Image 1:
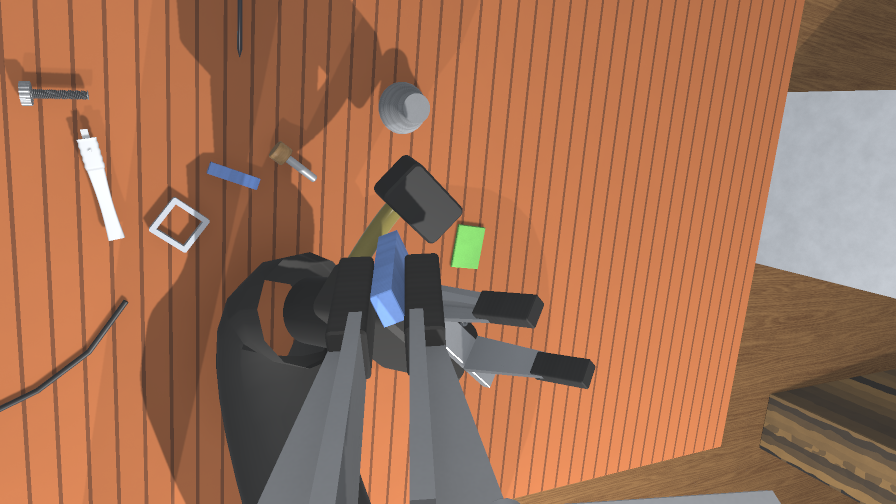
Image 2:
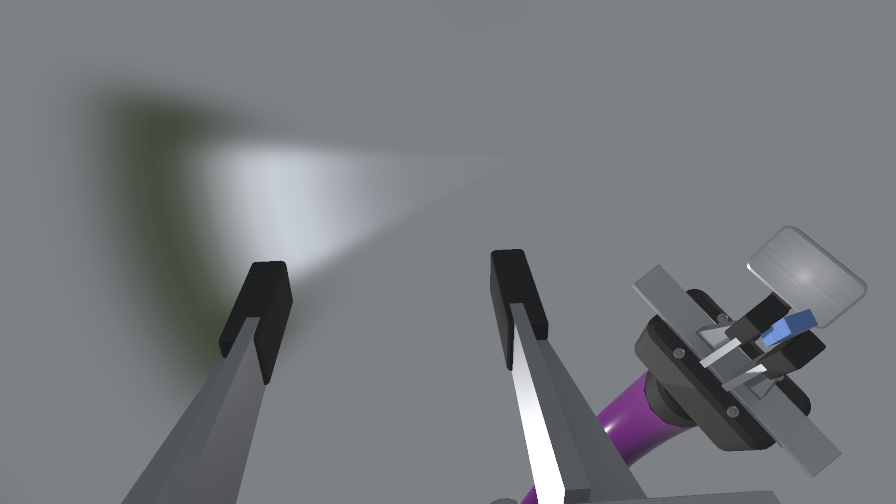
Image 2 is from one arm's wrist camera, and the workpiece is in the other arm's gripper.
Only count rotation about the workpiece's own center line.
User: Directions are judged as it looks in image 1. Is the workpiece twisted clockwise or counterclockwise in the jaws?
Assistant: Counterclockwise
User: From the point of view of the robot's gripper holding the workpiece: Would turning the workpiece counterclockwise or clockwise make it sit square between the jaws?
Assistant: Clockwise
